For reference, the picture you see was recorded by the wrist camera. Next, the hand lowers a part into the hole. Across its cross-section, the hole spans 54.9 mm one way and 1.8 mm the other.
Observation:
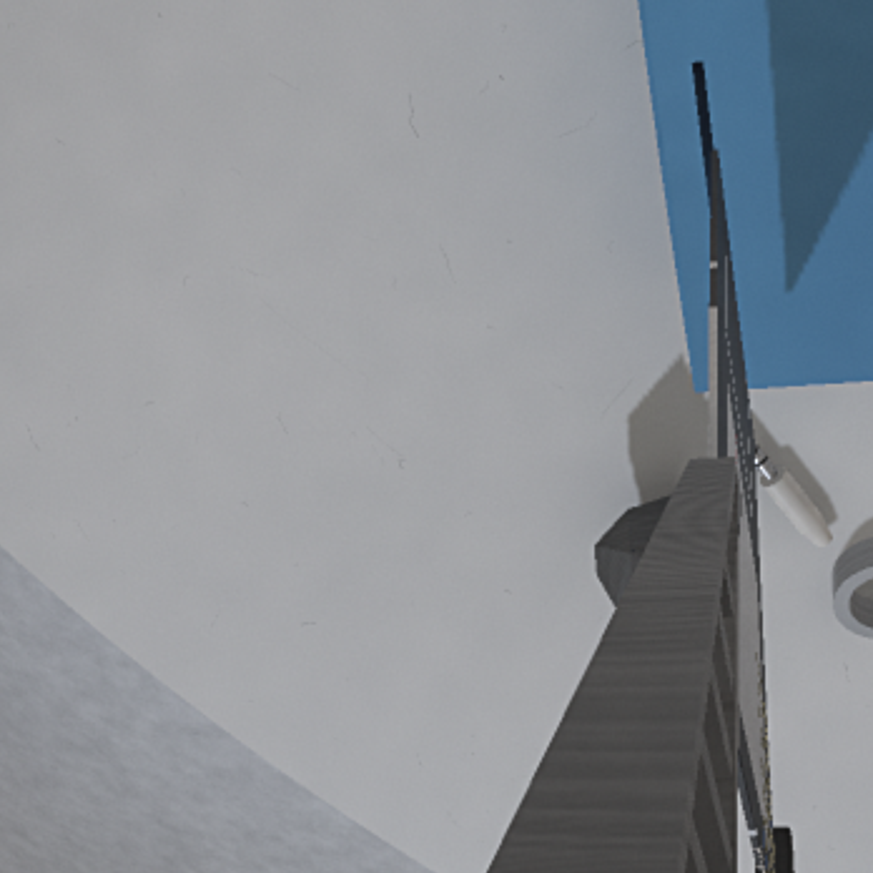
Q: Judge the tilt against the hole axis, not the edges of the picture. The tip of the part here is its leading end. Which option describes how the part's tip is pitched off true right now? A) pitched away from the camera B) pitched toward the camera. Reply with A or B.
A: B
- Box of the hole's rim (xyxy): [691, 64, 738, 351]

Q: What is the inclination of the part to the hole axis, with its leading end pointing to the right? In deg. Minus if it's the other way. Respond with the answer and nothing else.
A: -3

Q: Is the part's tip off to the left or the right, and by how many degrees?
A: The left, 3°

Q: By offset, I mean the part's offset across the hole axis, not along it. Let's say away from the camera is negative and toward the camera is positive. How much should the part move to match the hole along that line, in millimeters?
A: +4.4 mm

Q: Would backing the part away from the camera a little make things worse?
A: Yes
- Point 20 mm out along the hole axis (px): [709, 281]
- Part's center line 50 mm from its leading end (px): [740, 549]
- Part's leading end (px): [734, 305]
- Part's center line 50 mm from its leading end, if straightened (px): [720, 538]
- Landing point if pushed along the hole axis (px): [738, 242]
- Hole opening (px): [716, 217]
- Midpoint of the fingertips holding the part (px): [750, 691]
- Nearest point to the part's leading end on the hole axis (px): [709, 278]
